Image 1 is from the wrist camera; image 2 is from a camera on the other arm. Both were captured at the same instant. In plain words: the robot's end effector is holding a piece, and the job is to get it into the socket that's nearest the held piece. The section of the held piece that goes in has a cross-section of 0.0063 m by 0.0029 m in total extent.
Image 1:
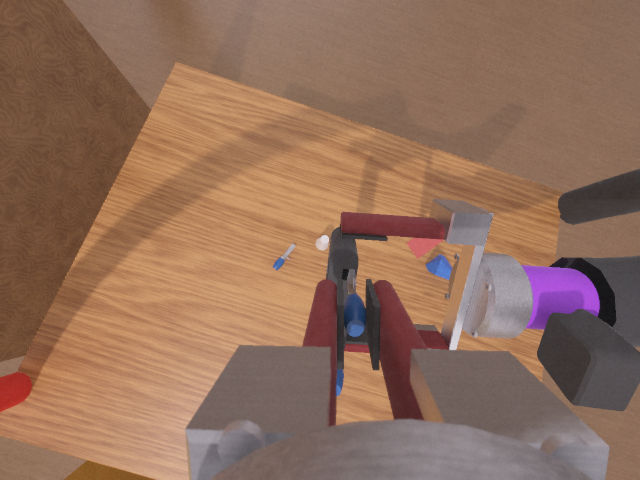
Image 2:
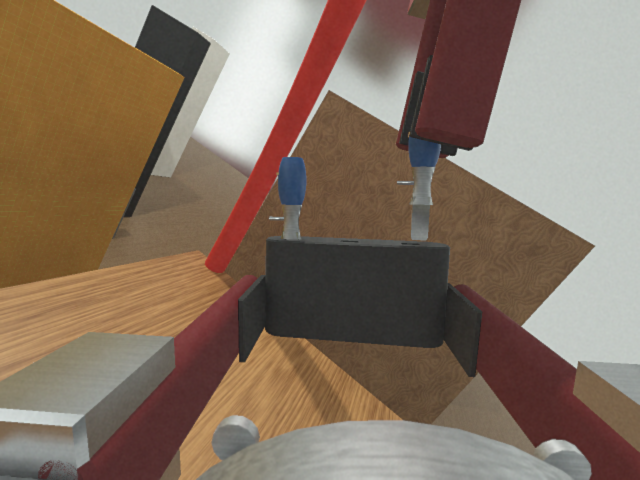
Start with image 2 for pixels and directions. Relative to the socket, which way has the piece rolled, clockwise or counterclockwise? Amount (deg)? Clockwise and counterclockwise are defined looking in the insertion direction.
7° clockwise
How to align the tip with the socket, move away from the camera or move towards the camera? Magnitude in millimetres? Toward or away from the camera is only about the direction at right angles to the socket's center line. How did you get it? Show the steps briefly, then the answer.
Image 2: tip at (418, 239), socket at (410, 244)
Image 1: tip at (350, 273), socket at (345, 274)
Let g be the gap along the axis, d the offset away from image 2's camera, and s the offset to the right in image 2
s ≈ 3.0 mm
In image 2 it looks 1.9 mm out along the axis: 0.99 g + 0.13 d = 1.9
In image 1 it looks 3.0 mm across the axis (right is positive): -0.92 d + 0.38 s = 3.0
Solving: g = 2.2 mm, d = -2.0 mm
Answer: 2.0 mm away
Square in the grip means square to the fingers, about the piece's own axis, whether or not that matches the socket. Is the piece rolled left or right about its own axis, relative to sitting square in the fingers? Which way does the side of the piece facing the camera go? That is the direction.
Left
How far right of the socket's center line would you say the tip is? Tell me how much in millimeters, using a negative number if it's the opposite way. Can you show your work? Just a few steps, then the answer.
Tip at (418, 239), socket at (410, 244)
Gap along the axis ≈ 2.2 mm
Pushed straight in, it lands at (418, 245)
Its miss has a component of 8.0 px right
Scale that way ≈ 2.64 px/mm
Offset = 8.0 / 2.64 = 3.0 mm
Answer: +3.0
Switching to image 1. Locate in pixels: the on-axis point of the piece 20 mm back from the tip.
(352, 292)
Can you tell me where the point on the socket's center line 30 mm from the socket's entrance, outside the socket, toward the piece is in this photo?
(346, 305)
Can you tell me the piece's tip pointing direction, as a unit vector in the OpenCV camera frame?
[0.05, -0.32, 0.95]
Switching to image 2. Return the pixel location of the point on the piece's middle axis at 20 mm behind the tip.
(421, 188)
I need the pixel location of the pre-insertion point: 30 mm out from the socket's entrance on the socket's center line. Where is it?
(414, 168)
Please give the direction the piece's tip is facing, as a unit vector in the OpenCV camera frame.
[-0.03, 1.00, 0.09]
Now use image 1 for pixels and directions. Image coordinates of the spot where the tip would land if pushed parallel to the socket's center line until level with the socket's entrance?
(350, 271)
